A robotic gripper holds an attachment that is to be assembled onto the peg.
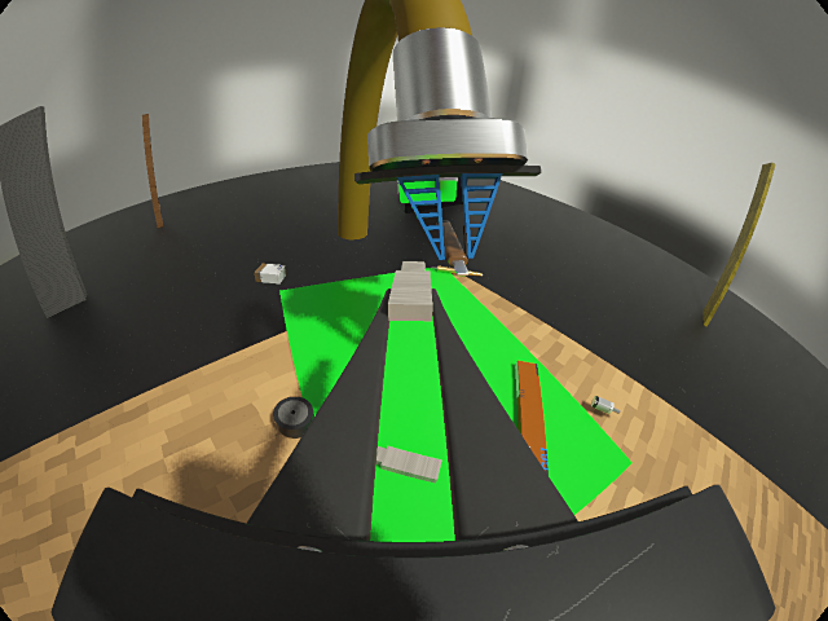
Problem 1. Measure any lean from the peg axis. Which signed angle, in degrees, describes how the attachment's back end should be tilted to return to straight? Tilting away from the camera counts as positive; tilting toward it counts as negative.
+5°

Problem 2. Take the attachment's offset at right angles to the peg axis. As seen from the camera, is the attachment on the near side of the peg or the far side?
near

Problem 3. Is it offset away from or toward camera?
Toward

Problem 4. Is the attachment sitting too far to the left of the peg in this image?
Yes
